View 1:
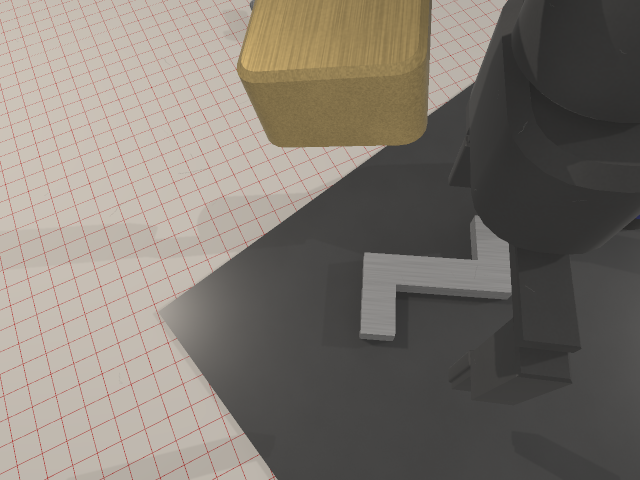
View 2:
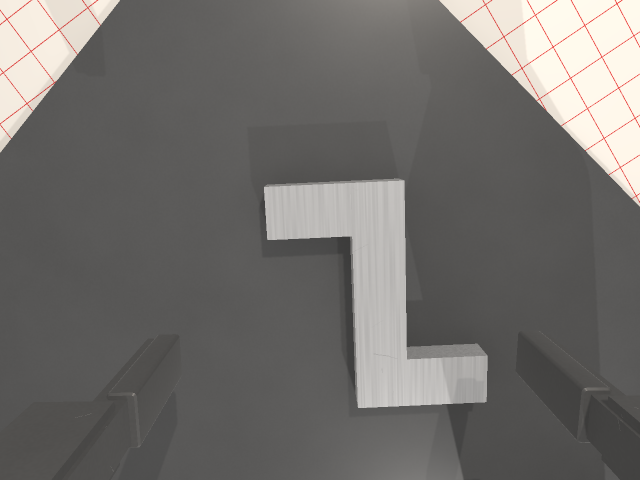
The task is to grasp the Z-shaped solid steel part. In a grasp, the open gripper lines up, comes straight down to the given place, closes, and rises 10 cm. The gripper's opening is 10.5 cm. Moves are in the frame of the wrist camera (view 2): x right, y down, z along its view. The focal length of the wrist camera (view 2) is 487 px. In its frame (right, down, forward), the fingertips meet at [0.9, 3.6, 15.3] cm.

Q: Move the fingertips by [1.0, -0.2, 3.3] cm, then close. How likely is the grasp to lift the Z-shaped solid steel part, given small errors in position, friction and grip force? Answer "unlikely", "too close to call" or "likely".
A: unlikely

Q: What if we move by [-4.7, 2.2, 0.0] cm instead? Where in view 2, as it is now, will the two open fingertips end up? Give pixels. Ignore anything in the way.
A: [31, 425] and [367, 422]

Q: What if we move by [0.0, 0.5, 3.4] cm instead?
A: [206, 346] and [480, 343]

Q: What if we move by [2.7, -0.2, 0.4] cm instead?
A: [270, 347] and [596, 343]

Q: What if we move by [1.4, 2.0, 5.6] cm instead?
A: [251, 370] and [496, 368]

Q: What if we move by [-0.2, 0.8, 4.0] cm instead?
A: [205, 352] and [470, 349]
